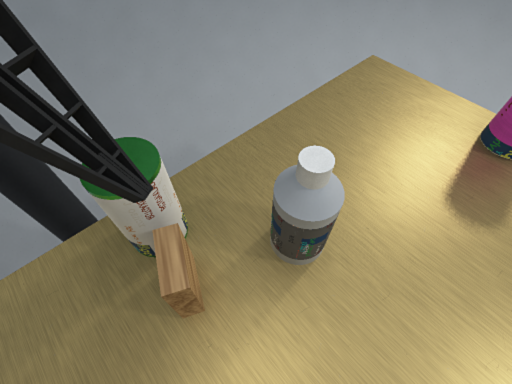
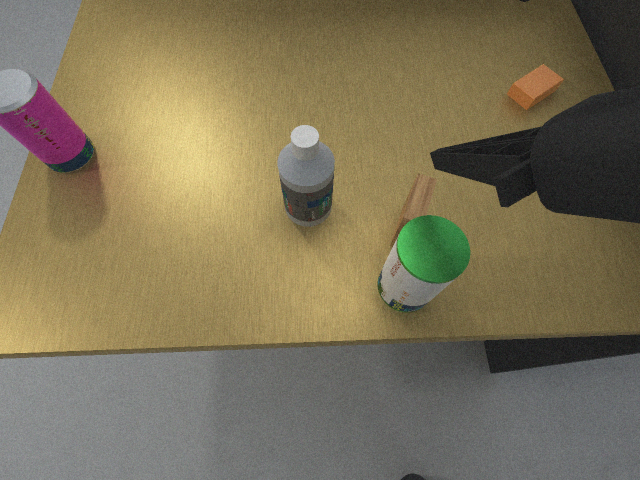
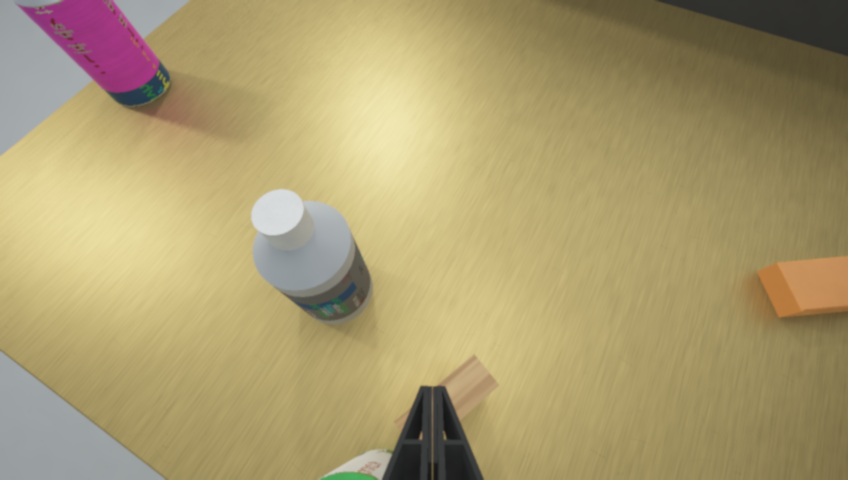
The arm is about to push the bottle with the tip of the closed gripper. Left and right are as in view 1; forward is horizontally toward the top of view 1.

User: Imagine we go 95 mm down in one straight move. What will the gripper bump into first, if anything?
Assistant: The can
